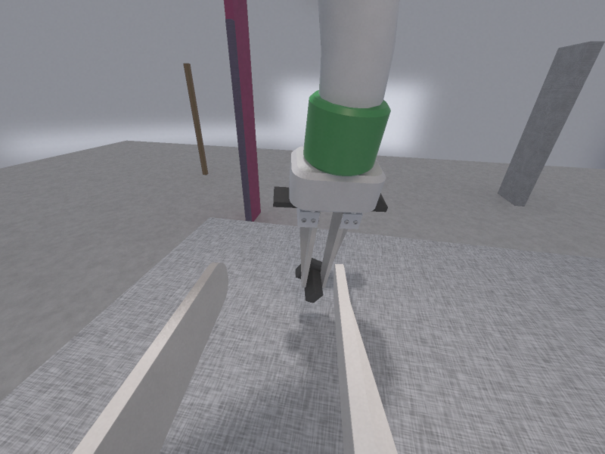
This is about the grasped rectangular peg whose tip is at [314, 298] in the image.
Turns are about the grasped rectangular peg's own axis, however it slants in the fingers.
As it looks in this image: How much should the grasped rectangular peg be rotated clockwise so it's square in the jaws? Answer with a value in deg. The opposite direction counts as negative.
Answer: -27
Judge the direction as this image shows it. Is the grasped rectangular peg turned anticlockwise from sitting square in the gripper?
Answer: No
